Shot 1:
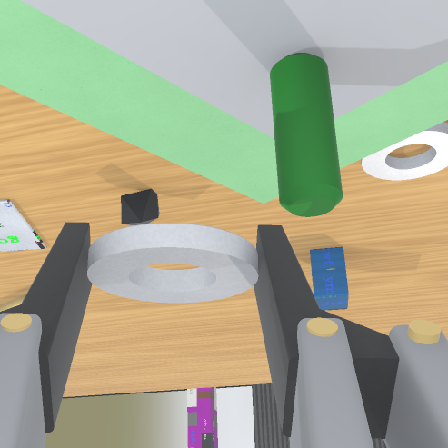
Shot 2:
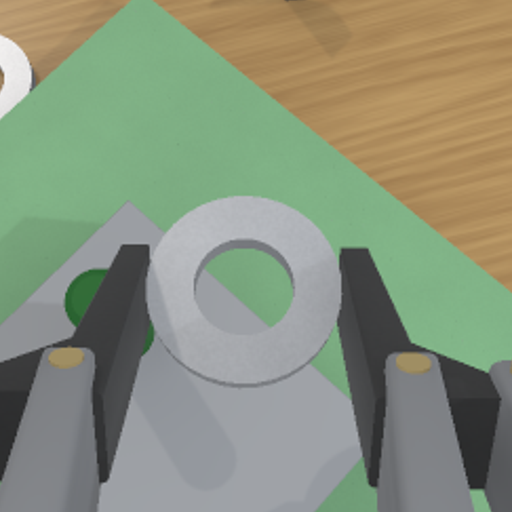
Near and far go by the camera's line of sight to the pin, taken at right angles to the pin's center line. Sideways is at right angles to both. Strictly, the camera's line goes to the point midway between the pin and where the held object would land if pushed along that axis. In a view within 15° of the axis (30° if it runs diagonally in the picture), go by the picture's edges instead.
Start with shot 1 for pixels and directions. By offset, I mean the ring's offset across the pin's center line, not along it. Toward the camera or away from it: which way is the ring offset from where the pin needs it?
Toward
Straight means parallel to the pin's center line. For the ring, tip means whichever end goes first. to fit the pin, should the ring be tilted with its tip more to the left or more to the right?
left
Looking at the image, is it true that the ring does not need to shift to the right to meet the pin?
No
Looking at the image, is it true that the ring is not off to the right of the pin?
Yes
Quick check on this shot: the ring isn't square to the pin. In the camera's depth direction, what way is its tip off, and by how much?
Toward the camera, 2°
